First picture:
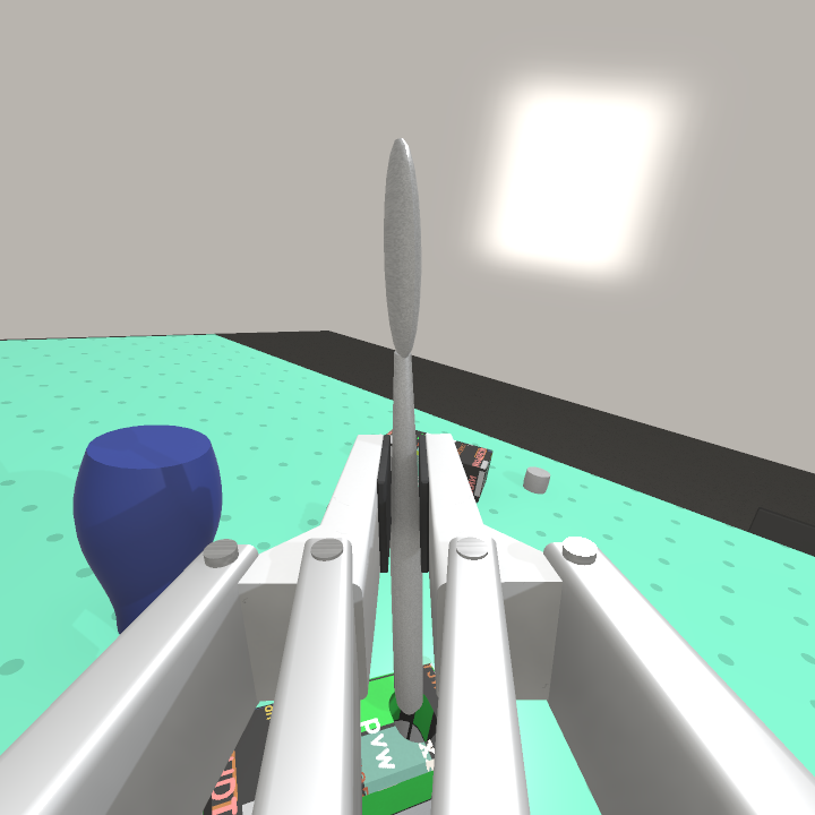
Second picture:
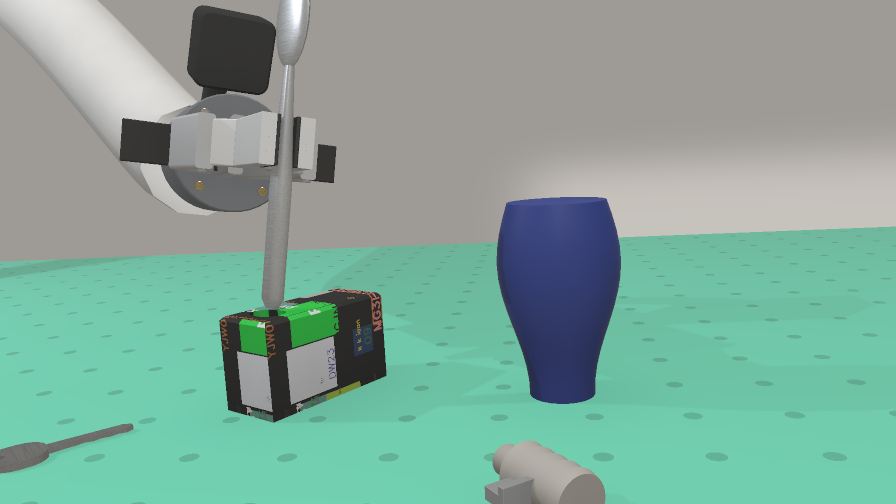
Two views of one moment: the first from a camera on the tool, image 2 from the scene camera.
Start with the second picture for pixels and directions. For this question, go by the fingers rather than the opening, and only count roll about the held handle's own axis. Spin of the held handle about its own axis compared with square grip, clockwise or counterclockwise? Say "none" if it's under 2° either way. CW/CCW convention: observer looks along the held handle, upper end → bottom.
Counterclockwise
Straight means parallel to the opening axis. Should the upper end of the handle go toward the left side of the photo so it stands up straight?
Yes
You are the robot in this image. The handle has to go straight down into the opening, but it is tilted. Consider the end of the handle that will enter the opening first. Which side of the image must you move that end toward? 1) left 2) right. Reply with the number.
2
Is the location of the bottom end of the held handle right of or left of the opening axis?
Right
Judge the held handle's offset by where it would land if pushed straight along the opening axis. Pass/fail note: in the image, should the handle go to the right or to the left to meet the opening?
To the left
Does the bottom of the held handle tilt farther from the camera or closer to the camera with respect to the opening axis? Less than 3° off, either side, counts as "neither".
Closer
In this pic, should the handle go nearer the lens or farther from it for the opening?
Farther
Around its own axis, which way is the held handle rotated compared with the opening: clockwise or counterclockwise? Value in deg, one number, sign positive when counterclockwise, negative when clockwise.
-12.7
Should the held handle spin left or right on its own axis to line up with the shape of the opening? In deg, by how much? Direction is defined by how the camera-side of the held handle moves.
Right, 12.7°
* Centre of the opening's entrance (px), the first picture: (412,713)
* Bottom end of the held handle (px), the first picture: (408,702)
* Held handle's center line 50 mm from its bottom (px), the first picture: (406,561)
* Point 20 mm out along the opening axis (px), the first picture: (424,660)
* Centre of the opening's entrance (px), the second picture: (267,313)
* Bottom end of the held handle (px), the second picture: (271,307)
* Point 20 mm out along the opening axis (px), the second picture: (263,267)
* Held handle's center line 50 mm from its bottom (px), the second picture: (280,193)
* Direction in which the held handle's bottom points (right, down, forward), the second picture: [-0.08, 1.00, 0.03]
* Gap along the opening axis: 2.3 mm
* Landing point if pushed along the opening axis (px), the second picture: (272,312)
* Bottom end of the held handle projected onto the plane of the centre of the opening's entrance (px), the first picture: (407,708)
